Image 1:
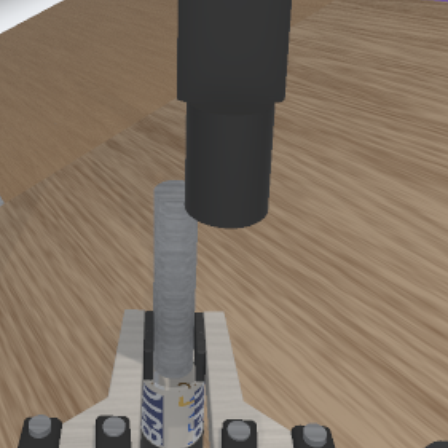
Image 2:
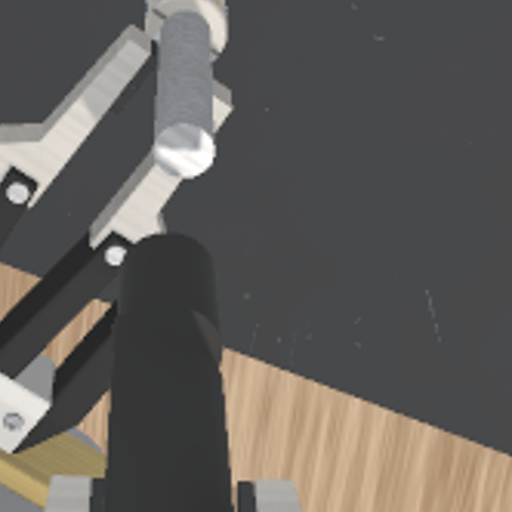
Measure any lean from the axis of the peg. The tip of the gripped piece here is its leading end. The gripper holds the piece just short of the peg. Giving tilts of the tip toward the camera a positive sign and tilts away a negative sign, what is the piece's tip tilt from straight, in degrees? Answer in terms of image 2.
-3°

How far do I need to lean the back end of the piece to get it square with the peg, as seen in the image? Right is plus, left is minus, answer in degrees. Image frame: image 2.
-2°

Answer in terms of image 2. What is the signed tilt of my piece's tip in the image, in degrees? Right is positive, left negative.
-2°

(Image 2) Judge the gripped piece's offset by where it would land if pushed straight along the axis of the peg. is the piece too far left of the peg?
yes

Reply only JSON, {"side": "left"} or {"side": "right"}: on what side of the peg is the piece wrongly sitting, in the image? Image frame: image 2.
{"side": "left"}

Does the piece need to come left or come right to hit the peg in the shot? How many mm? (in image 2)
Right, 2 mm

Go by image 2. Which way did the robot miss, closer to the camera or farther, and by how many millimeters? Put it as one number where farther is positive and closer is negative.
+21 mm
